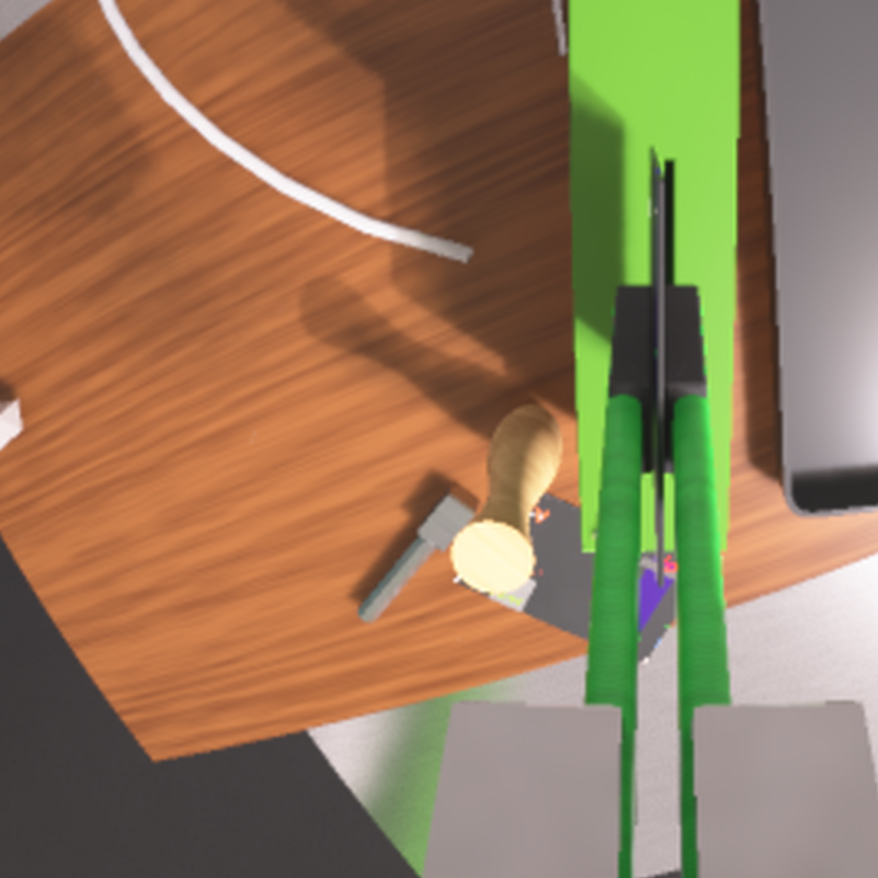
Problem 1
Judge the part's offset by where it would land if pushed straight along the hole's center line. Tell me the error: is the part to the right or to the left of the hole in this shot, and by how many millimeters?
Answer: To the left, 4.0 millimeters
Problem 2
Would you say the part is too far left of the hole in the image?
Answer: Yes
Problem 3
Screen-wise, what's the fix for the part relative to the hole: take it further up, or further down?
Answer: Take it further down on the screen.
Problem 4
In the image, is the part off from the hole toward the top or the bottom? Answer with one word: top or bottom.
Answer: top
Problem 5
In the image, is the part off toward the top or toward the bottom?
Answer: Top
